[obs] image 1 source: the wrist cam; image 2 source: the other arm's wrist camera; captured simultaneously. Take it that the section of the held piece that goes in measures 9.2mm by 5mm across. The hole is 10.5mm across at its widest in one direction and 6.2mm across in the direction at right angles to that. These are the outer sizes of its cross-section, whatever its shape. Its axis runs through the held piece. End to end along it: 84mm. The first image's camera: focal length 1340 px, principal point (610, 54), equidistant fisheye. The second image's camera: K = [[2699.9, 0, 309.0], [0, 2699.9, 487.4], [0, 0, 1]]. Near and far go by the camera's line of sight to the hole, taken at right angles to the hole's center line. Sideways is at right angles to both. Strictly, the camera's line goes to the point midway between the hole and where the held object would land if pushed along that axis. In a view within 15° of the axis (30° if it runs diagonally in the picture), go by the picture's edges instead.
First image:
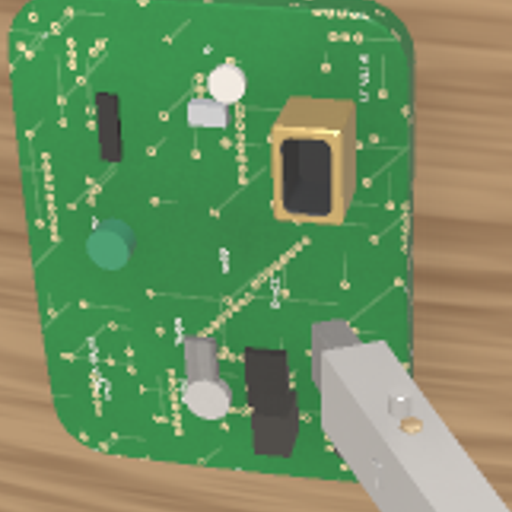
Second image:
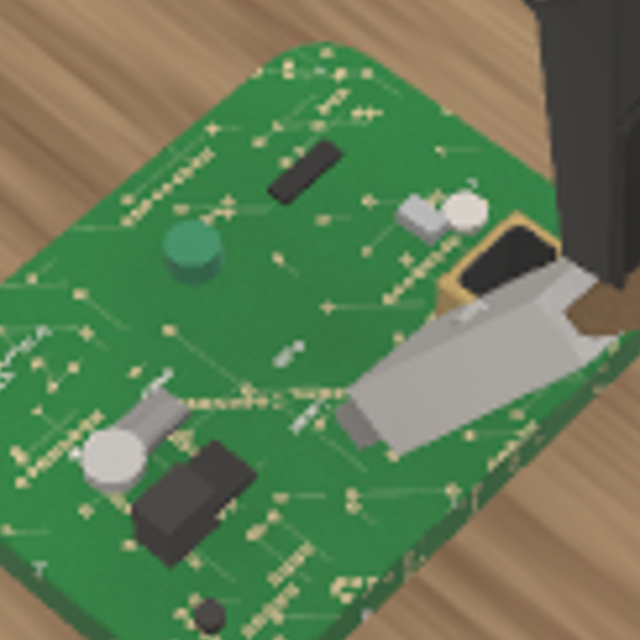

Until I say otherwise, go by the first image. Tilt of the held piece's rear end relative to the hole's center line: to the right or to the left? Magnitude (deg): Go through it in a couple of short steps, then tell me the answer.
Leading end at (327, 348)
30 mm back along its center line: (415, 472)
If it were straight, that would be at (282, 484)
The difference has a component of 121.0 px to the right
At about 8.5 px/mm, that's 121.0 / 8.5 = 14.2 mm
Its rear end leans asin(14.2 / 30) = 28° that way, so its leading end points to the left
Answer: right, 28°
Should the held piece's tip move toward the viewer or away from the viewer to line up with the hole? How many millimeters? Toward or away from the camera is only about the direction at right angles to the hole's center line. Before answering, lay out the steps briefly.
The first image: leading end at (327, 348), hole at (306, 177)
The second image: leading end at (375, 407), hole at (508, 266)
Let g be the gap along the axis, d the offset away from the first image's camera, and s the offset to the right in the first image
s ≈ 10.9 mm
In the first image it looks 19.9 mm out along the axis: 0.48 g + 0.88 d - 0.06 s = 19.9
In the second image it looks -15.9 mm out along the axis: 0.6 g - 0.44 d - 0.67 s = -15.9
Solving: g = 2.0 mm, d = 22.3 mm
Answer: toward, 22.3 mm
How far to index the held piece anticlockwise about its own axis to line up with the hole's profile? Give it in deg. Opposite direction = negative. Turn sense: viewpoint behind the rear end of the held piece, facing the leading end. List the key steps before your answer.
Across its leading end, its midline runs from (311, 351) to (343, 345)
Matched to the hole, that would run from (311, 352) to (343, 345)
So it's rolled about 2° clockwise
Answer: +2
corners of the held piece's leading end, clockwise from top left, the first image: (311, 323), (344, 318), (343, 372), (311, 378)
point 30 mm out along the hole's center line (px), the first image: (251, 294)
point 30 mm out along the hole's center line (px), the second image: (524, 88)
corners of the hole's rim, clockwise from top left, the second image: (455, 279), (517, 222), (560, 253), (498, 311)
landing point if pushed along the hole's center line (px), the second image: (374, 418)
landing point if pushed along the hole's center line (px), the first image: (330, 340)
